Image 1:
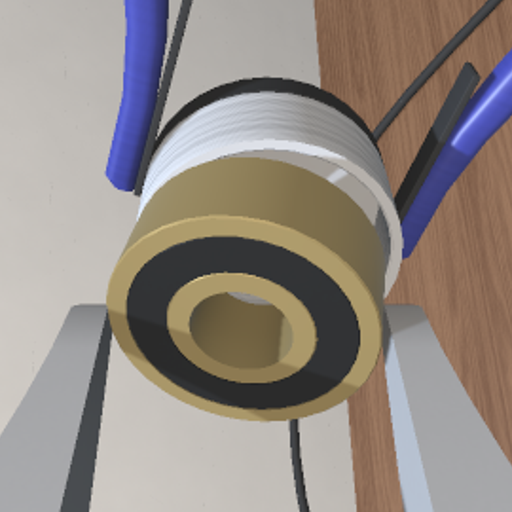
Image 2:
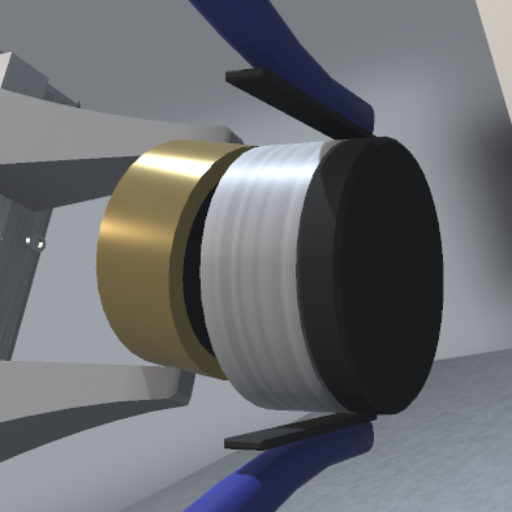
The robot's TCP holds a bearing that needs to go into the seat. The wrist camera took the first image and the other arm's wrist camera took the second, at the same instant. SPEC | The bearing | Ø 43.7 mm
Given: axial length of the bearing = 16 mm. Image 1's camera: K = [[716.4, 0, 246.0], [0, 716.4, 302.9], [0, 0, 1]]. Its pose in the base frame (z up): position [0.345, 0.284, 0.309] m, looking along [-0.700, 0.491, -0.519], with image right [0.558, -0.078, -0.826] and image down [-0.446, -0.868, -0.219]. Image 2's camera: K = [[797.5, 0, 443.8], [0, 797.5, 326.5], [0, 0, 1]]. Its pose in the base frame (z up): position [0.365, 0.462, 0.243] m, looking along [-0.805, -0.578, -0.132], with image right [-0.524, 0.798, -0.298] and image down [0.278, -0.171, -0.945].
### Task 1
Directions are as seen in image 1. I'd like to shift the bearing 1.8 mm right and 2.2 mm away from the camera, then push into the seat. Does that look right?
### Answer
Not yet. Swing the bearing's tail end 10° right, pivoting on its leading end. Then make that move, and guide it straight in.
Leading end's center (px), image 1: (257, 268)
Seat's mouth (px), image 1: (267, 260)
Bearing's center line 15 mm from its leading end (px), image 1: (241, 328)
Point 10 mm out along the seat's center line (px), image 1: (268, 296)
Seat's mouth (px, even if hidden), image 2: (280, 279)
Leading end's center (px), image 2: (252, 265)
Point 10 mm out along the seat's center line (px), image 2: (234, 279)
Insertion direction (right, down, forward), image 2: [0.94, 0.01, -0.33]
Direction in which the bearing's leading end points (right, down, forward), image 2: [0.91, 0.17, -0.38]
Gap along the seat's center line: 5.1 mm
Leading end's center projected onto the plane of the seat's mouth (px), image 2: (276, 265)
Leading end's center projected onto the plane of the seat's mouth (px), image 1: (256, 250)

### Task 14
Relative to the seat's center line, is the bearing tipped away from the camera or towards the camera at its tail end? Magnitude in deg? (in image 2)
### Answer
Away, 4°
